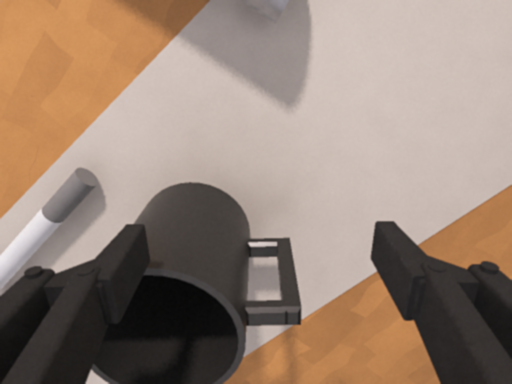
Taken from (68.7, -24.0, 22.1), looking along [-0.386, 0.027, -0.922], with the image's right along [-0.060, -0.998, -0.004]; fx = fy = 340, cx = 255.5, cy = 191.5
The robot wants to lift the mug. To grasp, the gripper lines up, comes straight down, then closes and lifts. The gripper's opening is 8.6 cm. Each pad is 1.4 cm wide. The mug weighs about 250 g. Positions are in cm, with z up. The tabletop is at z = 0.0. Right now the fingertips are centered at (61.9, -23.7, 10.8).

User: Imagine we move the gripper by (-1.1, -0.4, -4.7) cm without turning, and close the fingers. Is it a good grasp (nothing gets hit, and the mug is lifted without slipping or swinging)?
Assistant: No

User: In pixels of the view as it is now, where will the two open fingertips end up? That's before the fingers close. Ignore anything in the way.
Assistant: (186, 213) and (350, 211)

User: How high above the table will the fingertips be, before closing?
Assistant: 6.1 cm

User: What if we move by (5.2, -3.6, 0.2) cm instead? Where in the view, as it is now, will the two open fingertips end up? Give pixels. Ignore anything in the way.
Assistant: (228, 98) and (502, 94)

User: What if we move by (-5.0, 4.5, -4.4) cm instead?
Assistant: (108, 282) and (260, 280)
